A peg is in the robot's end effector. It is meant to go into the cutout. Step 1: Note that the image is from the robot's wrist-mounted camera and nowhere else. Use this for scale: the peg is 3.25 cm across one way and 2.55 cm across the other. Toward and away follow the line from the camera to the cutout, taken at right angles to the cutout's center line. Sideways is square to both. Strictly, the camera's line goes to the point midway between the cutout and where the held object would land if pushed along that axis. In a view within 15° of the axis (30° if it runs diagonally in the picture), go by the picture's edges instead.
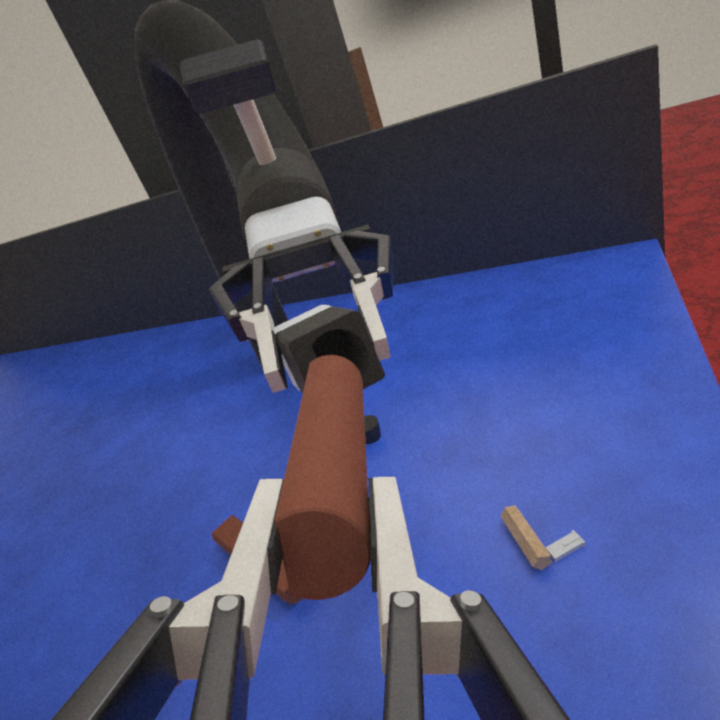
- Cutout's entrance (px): [338, 360]
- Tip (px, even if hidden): [331, 384]
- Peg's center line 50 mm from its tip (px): [327, 428]
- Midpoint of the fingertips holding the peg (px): [328, 498]
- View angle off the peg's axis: 22 degrees
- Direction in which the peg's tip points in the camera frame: [-0.01, -0.33, 0.94]
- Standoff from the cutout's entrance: 9 mm
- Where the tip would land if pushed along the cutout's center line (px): [327, 381]
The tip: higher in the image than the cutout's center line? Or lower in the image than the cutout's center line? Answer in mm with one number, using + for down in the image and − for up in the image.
13
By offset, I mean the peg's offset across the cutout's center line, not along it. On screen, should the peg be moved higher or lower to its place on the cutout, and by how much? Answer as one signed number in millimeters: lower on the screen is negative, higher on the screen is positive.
+13 mm
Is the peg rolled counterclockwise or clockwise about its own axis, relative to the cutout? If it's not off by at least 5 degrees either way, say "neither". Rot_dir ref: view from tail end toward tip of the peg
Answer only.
Clockwise
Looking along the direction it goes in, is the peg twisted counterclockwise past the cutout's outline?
No.
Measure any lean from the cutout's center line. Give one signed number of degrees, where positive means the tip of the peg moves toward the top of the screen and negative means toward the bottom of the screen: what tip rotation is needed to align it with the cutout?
-19
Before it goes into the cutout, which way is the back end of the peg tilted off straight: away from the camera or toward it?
The back end is tilted 8° toward the camera.
